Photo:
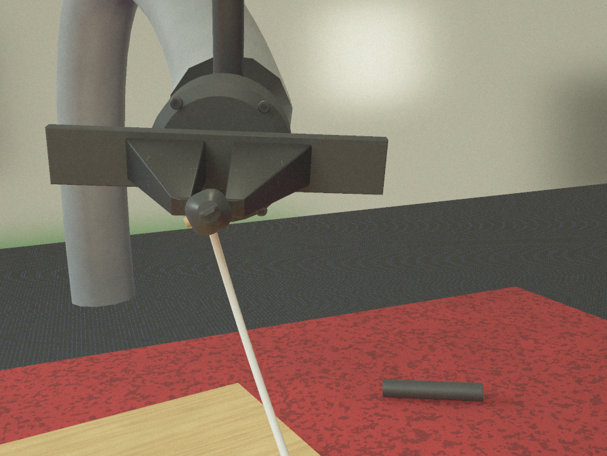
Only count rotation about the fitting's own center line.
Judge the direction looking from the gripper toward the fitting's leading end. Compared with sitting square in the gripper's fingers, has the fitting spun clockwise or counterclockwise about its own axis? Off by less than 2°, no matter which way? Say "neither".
clockwise
